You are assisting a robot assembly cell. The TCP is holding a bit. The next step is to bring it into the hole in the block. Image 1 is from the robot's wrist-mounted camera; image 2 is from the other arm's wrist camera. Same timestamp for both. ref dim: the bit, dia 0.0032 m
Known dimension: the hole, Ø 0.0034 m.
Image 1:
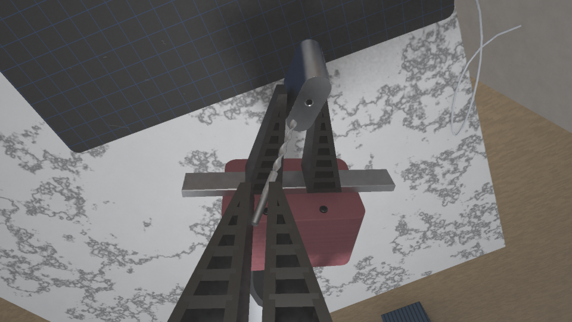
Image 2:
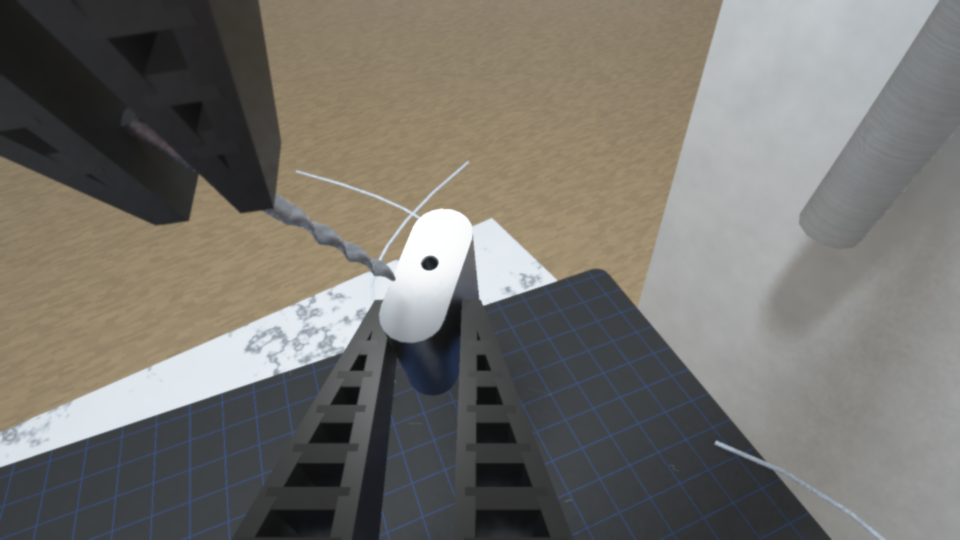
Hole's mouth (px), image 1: (309, 102)
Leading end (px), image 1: (294, 121)
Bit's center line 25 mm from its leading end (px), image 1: (277, 164)
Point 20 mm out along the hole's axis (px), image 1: (313, 131)
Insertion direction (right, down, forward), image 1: [-0.05, -0.73, 0.68]
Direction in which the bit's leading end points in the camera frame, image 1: [0.30, -0.78, 0.55]
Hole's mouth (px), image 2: (429, 262)
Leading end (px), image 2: (390, 276)
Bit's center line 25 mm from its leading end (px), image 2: (305, 224)
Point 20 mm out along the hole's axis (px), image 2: (415, 204)
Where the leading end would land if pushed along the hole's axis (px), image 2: (396, 290)
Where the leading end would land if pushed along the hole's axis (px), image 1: (293, 113)
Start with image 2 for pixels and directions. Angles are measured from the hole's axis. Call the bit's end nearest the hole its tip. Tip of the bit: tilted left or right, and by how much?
Right by 22°
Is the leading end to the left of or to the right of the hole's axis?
Left
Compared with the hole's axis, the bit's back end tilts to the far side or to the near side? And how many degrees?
Near side, 3°
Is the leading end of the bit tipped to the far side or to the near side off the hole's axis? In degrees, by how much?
Far side, 3°
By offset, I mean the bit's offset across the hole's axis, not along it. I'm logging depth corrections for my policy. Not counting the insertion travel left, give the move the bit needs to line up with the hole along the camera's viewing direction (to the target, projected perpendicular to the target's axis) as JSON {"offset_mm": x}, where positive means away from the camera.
{"offset_mm": 4.2}
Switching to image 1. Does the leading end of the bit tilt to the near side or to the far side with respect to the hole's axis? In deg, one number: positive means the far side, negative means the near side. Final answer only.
-5
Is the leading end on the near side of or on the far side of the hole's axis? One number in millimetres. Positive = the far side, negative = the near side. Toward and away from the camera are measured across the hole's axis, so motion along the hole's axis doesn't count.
5.0
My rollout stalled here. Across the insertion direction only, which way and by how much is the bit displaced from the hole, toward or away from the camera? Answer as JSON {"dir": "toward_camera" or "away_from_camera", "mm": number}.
{"dir": "away_from_camera", "mm": 5.0}
